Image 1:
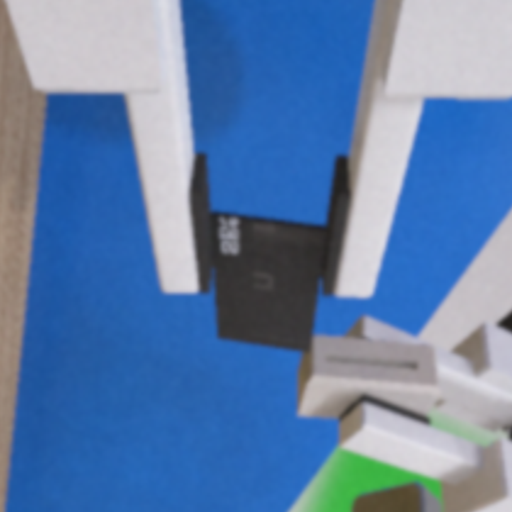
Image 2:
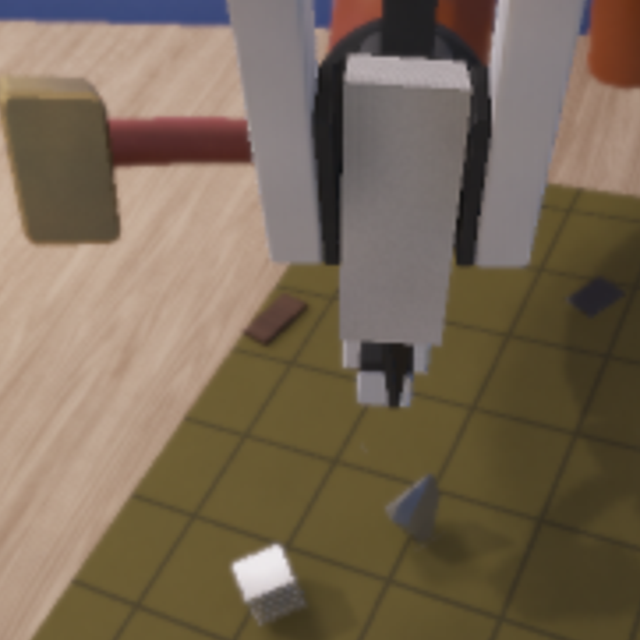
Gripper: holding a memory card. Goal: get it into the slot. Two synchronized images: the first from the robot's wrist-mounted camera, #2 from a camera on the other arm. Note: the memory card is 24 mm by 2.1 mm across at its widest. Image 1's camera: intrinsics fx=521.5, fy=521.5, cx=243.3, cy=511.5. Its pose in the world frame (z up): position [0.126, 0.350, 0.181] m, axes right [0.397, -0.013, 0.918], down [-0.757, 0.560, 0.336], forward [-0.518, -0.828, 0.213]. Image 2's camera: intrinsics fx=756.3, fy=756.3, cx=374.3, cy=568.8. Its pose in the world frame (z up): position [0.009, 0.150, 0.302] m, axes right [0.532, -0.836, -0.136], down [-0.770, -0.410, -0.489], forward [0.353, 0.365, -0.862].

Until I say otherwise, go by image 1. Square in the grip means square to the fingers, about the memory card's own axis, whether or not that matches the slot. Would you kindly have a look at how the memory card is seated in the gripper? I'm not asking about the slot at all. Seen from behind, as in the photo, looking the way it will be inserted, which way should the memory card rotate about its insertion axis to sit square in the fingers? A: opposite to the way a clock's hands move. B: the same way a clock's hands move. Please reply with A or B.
A
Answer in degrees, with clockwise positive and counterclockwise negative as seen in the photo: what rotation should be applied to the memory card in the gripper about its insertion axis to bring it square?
-10°
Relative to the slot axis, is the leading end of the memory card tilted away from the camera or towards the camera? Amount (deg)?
Towards, 5°
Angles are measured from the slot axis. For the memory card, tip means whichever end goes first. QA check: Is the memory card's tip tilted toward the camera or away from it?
The tip is tilted 5° toward the camera.
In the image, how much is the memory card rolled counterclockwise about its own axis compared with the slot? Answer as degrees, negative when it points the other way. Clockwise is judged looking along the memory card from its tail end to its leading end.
-11
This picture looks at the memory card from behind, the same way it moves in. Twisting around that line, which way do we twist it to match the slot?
Counterclockwise.
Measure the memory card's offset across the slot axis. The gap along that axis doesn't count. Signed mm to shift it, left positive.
-28.0 mm
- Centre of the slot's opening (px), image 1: (372,361)
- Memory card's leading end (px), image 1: (263,343)
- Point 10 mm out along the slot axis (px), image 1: (384,334)
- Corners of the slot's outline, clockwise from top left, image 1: (325,353), (417,361), (418,369), (326,361)
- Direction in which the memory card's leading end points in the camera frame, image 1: [0.01, 0.49, 0.87]
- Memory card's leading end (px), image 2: (386,351)
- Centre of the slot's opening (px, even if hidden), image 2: (394,193)
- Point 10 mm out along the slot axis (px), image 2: (393,171)
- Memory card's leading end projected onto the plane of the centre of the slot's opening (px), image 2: (386,357)
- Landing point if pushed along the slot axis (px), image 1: (262,349)
